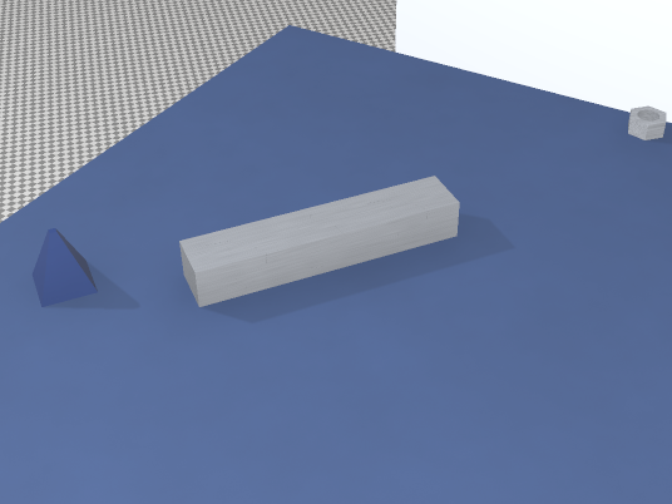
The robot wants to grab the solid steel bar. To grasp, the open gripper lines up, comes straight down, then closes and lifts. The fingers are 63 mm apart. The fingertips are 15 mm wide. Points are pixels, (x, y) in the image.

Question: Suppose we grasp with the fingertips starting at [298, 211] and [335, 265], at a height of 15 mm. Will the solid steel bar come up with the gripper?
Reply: Yes.
